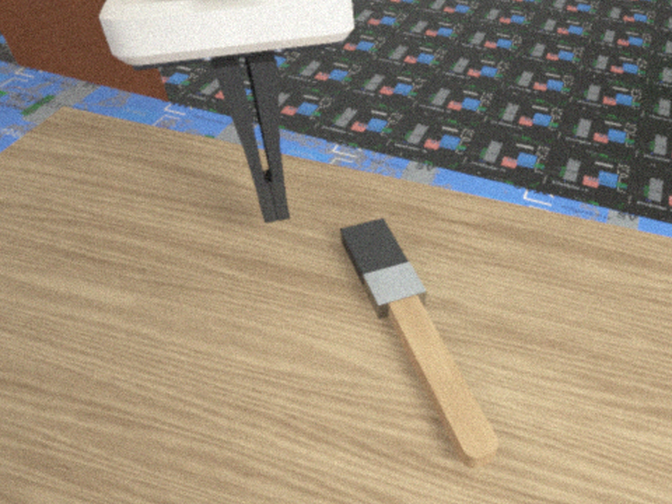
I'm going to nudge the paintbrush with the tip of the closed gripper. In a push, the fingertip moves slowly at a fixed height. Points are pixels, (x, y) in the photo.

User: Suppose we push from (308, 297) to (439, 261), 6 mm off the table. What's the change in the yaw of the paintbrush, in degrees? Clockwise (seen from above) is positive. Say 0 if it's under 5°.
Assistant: 34
